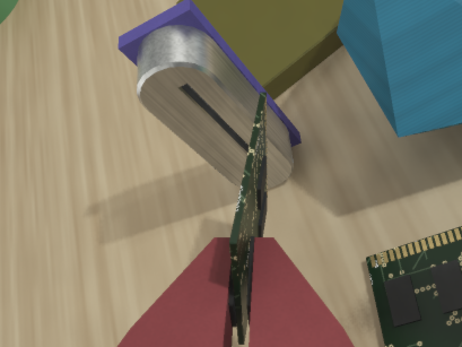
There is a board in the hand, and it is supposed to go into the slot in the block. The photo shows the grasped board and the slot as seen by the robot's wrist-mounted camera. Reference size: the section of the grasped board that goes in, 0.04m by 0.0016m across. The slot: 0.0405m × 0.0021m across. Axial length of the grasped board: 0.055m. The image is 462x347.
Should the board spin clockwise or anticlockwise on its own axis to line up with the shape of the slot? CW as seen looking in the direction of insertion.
anticlockwise
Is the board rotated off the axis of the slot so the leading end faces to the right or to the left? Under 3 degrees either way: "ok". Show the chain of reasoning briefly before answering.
Leading end at (264, 148)
50 mm back along its center line: (240, 281)
If it were straight, that would be at (282, 304)
The difference has a component of 40.0 px to the left
At about 4.06 px/mm, that's 40.0 / 4.06 = 9.9 mm
Its back end leans asin(9.9 / 50) = 11° that way, so its leading end points to the right
So: right
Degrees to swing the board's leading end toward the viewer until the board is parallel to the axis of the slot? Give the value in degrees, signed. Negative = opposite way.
+13
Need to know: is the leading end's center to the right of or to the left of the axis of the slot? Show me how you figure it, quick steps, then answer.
Leading end at (264, 148), slot at (223, 126)
Gap along the axis ≈ 8.6 mm
Pushed straight in, it lands at (261, 126)
Its miss has a component of 37.7 px to the right
Scale that way ≈ 3.28 px/mm
Offset = 37.7 / 3.28 = 11.5 mm
So: right
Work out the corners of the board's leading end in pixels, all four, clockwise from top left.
(260, 91), (266, 92), (267, 196), (262, 196)
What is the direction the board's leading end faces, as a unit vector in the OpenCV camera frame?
[0.09, -0.73, 0.68]
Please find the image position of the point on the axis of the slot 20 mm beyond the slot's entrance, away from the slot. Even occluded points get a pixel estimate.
(227, 180)
